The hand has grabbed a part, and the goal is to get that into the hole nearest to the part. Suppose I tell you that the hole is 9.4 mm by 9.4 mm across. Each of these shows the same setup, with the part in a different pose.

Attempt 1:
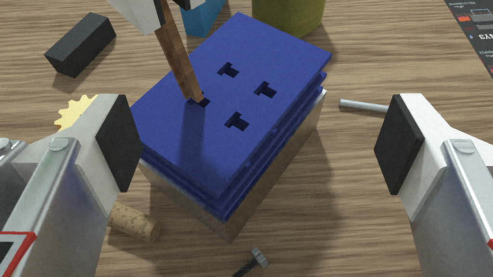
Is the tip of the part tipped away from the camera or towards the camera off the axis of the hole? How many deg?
towards, 8 degrees
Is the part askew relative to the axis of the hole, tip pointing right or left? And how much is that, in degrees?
right, 6 degrees
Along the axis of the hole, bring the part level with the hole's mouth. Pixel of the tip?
[196, 100]
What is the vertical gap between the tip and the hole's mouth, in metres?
0.0021 m

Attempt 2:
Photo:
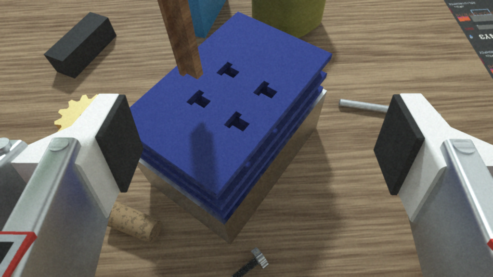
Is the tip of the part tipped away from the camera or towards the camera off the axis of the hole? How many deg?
0 degrees
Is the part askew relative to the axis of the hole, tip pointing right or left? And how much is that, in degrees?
0 degrees
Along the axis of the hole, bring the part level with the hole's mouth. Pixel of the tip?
[199, 100]
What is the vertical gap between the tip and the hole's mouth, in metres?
0.0185 m
